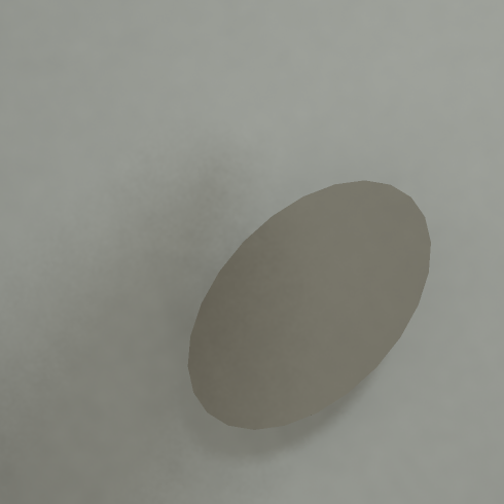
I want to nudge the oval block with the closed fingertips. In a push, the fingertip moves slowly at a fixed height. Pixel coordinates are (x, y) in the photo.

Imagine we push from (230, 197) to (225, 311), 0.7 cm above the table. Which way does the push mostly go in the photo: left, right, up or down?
down

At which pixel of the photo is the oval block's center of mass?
(310, 305)

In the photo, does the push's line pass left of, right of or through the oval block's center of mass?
Left of it

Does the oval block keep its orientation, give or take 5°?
No.
